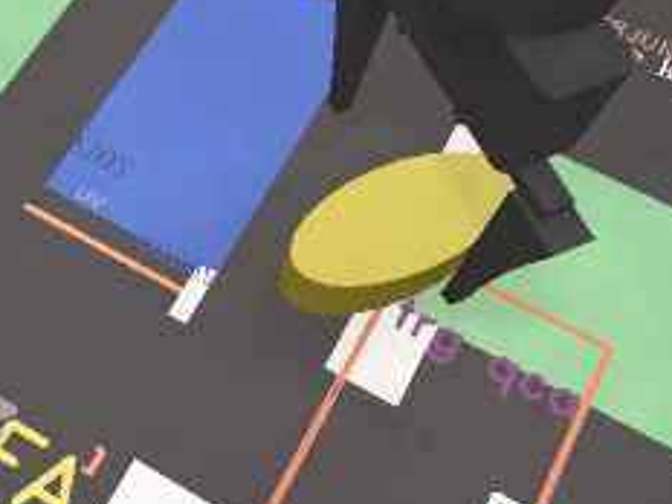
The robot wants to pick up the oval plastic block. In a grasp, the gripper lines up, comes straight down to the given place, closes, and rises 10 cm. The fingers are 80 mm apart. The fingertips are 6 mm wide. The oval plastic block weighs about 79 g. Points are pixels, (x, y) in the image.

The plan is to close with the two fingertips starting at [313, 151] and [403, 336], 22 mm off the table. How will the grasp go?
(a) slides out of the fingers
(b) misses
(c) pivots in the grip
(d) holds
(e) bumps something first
d
